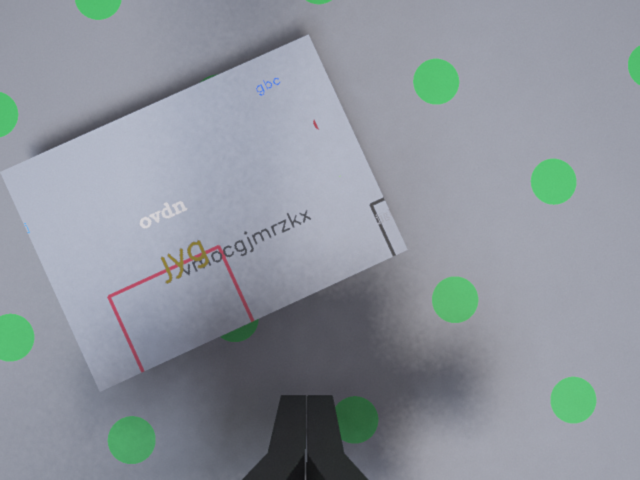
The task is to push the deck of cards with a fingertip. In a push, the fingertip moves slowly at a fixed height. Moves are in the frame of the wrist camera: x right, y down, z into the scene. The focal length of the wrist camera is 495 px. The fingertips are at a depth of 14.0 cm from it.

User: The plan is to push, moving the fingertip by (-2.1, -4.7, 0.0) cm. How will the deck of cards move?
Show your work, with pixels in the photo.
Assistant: The push goes from (306, 425) to (232, 258).
In the photo, it goes mostly up.
The center of mass is at (211, 213).
The push's line passes through the center of mass.
Pushing up, through the center of mass, slides it with almost no turn.
Answer: It slides along with almost no turn.

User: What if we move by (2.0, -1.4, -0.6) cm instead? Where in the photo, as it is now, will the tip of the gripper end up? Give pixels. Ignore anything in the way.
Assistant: (377, 380)

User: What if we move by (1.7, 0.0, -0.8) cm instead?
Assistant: (367, 437)
